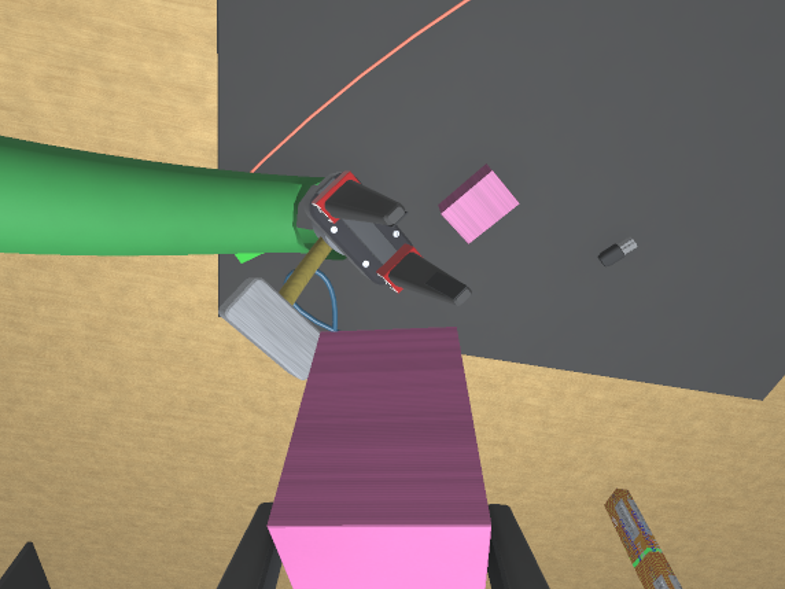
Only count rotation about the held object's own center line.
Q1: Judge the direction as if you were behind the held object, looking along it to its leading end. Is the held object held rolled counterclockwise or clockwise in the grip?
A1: counterclockwise
